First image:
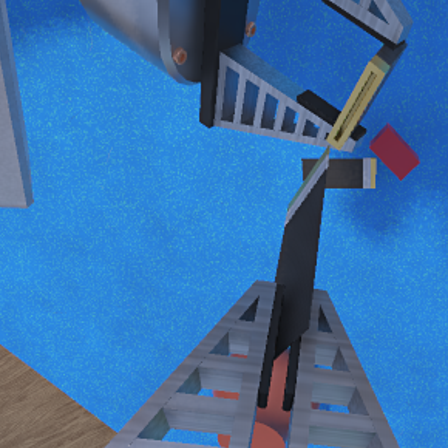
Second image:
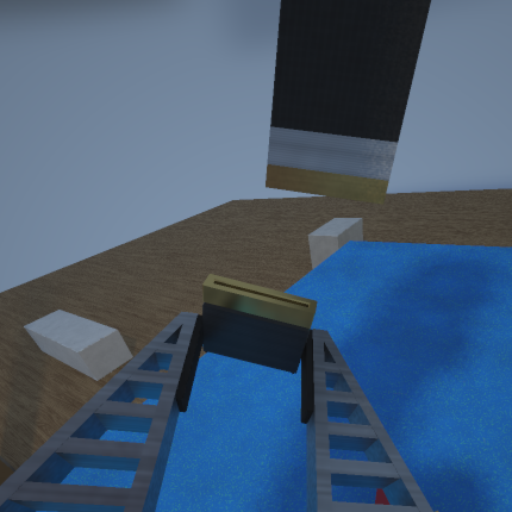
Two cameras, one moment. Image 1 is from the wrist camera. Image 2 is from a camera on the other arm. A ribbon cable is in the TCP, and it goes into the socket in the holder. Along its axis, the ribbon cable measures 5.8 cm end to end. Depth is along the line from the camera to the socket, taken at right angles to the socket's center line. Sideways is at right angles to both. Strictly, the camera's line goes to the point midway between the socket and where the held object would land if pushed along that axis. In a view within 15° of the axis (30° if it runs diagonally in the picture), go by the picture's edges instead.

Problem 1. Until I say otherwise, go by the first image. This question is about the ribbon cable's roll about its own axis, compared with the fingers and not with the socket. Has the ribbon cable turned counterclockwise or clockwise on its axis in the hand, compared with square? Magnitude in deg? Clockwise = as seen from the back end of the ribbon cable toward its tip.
22° clockwise
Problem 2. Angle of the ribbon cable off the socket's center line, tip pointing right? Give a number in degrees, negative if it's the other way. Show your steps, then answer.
Tip at (307, 177)
50 mm back along its center line: (285, 321)
If it were straight, that would be at (212, 301)
The difference has a component of 68.3 px right
At about 4.73 px/mm, that's 68.3 / 4.73 = 14.4 mm
Its back end leans asin(14.4 / 50) = 17° that way, so its tip points left
Answer: -17
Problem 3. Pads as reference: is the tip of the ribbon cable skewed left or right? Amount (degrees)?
0°
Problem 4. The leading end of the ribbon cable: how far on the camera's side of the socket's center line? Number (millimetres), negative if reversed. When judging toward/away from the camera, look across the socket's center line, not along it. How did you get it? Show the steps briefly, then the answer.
The first image: tip at (307, 177), socket at (352, 110)
The second image: tip at (323, 195), socket at (261, 293)
Let g be the gap along the axis, d the offset away from the first image's camera, and s the offset to the right in the first image
s ≈ 1.6 mm
In the first image it looks 20.7 mm out along the axis: 0.52 g + 0.86 d - 0.01 s = 20.7
In the second image it looks 20.4 mm out along the axis: 0.82 g - 0.15 d + 0.56 s = 20.4
Solving: g = 25.4 mm, d = 8.7 mm
Answer: -8.7
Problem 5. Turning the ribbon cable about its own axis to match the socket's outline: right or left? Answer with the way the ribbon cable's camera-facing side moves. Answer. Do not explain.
Left
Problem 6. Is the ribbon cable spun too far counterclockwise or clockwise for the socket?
Clockwise
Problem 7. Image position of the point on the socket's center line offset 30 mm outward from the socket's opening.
(312, 161)
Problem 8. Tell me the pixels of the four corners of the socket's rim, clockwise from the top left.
(371, 72), (375, 75), (337, 142), (333, 139)
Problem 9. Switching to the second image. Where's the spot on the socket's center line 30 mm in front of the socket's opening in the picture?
(282, 159)
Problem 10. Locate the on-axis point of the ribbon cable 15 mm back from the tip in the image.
(338, 100)
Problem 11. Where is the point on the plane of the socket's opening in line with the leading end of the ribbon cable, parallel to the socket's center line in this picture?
(296, 301)
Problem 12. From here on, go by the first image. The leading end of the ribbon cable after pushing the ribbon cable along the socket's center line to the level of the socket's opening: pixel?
(340, 134)
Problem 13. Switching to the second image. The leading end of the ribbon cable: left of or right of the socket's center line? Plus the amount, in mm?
8.9 mm right
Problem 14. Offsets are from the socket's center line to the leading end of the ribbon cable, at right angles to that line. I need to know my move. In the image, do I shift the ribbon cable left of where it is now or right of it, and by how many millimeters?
Left of it, 8.9 mm
